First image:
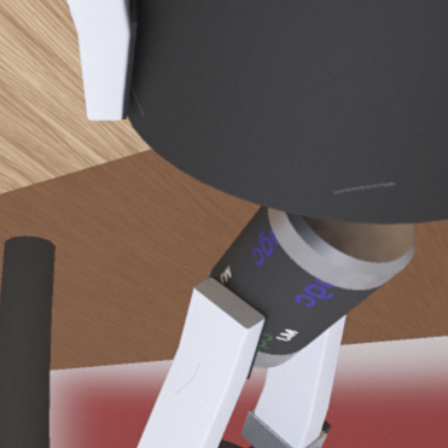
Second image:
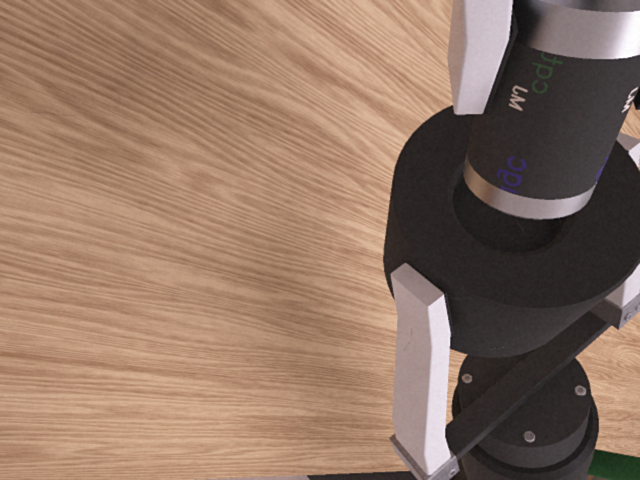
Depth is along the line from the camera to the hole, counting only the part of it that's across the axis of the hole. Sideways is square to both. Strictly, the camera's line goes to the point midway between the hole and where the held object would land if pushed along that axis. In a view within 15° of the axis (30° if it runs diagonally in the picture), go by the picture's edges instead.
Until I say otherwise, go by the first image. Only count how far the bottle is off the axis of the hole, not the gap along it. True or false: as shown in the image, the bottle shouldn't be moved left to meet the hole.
False
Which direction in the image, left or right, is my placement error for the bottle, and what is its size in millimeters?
Right, 9.2 mm
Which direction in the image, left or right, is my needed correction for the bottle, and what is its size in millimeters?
Left, 9.2 mm
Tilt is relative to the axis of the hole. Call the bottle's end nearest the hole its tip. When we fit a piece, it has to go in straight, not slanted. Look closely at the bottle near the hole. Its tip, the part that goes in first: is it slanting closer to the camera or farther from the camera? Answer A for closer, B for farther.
A
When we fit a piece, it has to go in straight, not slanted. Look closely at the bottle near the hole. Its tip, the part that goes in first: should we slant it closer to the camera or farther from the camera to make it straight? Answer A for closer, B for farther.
B
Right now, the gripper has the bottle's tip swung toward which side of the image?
Right
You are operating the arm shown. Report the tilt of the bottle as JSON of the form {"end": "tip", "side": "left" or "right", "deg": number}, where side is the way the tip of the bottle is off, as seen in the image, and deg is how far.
{"end": "tip", "side": "right", "deg": 19}
